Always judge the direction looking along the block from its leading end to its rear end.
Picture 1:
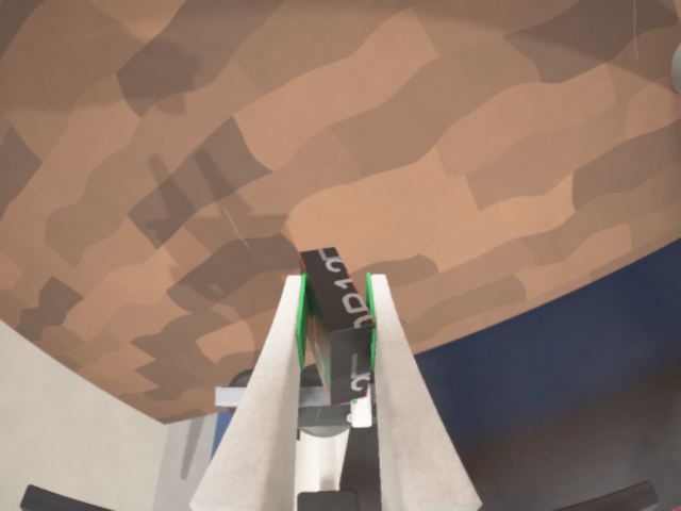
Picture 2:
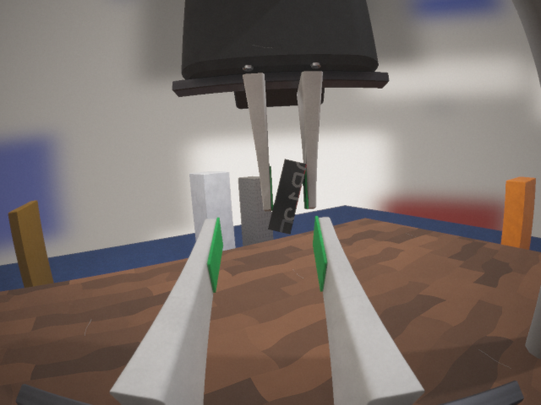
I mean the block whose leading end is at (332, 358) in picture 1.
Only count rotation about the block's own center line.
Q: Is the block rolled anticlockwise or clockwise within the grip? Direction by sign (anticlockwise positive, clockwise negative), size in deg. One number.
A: -16
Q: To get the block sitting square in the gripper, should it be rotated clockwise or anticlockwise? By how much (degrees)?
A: 16° anticlockwise
